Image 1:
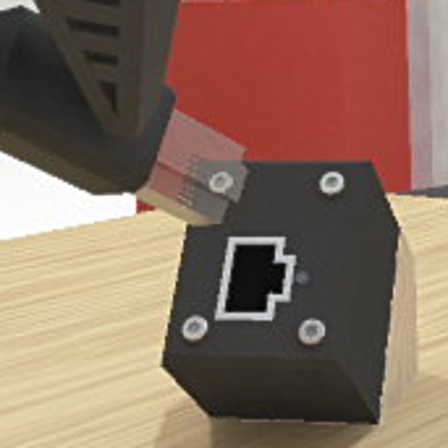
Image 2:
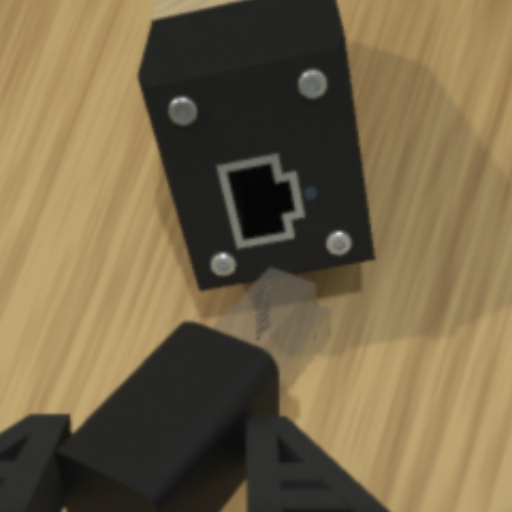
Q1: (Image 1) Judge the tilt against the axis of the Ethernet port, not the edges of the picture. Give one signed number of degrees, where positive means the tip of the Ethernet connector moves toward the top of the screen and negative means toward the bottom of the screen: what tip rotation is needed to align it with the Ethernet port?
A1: 3.1
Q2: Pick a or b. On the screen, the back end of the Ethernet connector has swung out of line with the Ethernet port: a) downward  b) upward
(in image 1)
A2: b
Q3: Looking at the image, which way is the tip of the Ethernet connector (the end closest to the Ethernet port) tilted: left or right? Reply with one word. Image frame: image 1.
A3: right
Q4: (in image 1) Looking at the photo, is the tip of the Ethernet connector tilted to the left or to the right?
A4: To the right.
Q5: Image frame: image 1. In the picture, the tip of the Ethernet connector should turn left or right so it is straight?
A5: left
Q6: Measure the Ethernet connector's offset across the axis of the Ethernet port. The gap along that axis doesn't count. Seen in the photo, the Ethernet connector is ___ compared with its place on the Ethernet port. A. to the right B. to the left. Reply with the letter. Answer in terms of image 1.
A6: A
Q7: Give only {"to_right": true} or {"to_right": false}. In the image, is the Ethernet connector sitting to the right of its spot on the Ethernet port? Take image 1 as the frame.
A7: {"to_right": true}
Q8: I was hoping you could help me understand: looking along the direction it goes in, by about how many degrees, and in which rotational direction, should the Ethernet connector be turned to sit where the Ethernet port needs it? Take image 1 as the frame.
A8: 12.5° counterclockwise
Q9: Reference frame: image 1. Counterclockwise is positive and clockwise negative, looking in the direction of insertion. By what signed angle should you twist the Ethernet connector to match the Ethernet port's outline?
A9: +12.5°
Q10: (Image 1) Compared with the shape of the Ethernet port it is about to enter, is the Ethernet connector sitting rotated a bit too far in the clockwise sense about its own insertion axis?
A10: Yes
